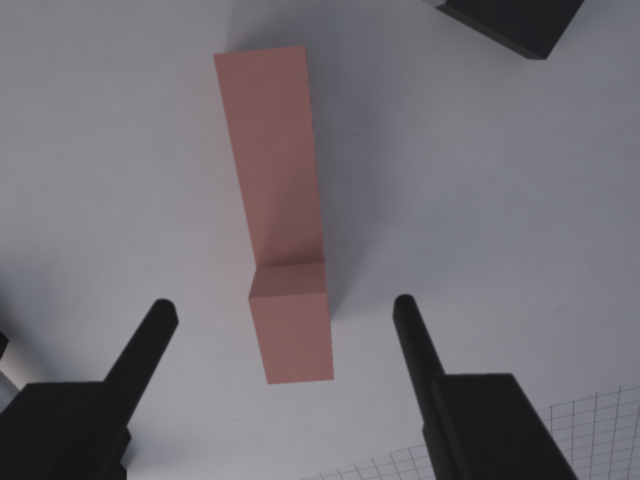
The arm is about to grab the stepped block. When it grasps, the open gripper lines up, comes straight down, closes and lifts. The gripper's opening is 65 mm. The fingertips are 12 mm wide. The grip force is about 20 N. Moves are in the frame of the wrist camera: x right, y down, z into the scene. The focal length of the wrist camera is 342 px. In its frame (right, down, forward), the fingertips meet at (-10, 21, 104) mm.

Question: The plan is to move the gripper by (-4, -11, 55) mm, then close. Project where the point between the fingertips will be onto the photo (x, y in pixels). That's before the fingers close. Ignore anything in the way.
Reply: (288, 260)

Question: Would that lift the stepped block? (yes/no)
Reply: no

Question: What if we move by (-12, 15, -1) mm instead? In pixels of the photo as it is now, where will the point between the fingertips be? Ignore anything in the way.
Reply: (246, 356)

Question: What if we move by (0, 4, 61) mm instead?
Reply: (299, 291)

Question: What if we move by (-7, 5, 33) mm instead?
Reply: (275, 303)

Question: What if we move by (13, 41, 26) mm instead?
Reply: (326, 401)
